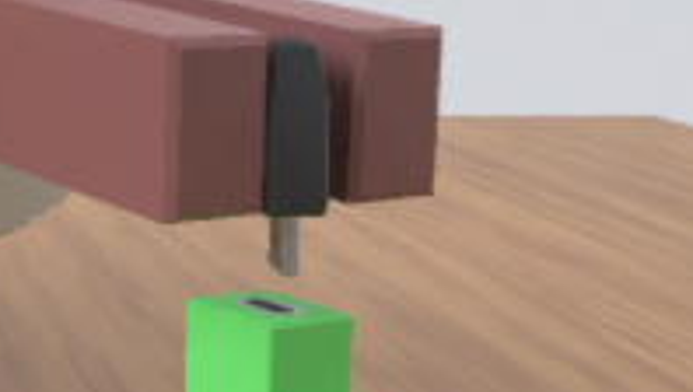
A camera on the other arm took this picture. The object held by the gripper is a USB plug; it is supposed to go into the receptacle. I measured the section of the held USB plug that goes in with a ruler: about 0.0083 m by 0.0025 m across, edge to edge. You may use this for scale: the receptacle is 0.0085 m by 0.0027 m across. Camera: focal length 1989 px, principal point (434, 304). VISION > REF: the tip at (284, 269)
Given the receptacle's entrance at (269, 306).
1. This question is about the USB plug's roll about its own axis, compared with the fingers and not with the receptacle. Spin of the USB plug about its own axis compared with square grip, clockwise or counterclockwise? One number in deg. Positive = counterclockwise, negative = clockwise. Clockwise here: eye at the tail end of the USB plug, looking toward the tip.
-25
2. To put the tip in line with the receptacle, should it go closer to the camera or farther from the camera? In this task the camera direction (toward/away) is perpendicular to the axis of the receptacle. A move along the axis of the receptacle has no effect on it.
Farther
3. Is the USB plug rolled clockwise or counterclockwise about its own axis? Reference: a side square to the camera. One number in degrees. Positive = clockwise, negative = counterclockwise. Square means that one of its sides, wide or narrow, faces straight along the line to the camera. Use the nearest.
-11
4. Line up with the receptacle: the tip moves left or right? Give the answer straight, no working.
Left
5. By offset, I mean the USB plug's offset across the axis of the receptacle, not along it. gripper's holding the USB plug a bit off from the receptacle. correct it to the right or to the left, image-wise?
to the left
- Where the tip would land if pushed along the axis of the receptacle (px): (283, 315)
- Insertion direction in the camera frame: [-0.04, 0.98, 0.19]
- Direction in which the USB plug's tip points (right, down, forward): [-0.03, 0.98, 0.20]
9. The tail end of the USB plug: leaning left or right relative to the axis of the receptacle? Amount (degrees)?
Left, 1 deg
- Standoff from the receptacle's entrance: 5 mm
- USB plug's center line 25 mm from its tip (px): (287, 44)
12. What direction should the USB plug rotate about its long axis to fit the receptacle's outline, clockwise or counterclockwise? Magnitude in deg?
Counterclockwise, 24 deg
